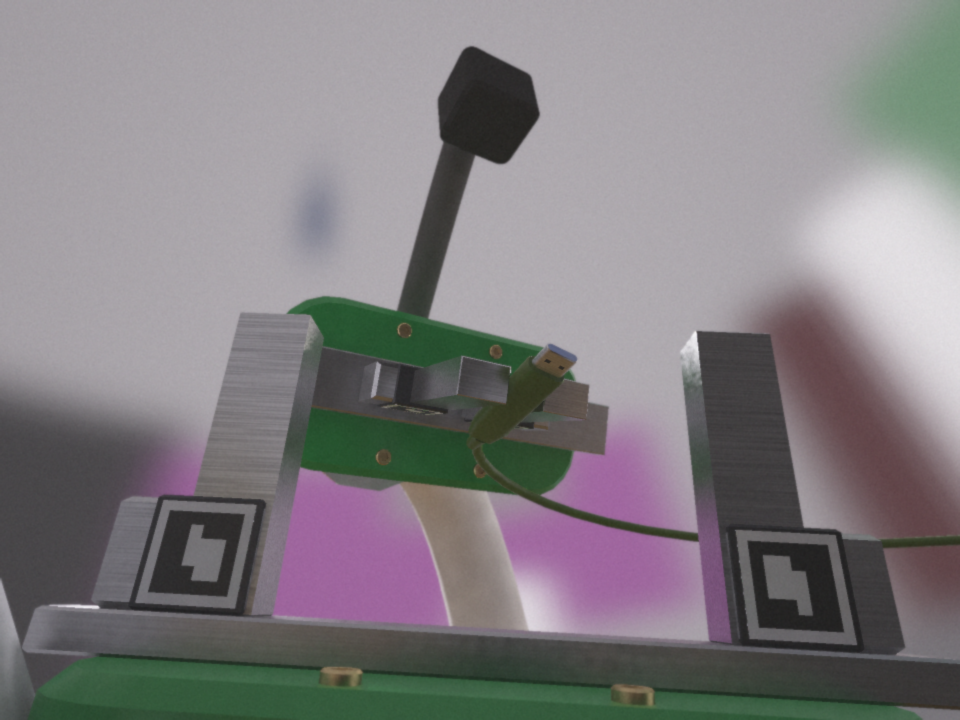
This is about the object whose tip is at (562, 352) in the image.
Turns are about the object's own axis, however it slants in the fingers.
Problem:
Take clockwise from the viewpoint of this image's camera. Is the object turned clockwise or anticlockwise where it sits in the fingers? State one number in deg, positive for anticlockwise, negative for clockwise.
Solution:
-15

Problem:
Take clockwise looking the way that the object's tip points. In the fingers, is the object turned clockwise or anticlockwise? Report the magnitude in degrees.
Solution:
Anticlockwise, 15°

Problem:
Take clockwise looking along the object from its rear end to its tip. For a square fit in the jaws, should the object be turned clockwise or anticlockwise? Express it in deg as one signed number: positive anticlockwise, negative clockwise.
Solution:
-15

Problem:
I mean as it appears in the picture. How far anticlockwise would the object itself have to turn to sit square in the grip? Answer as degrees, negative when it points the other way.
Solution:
15
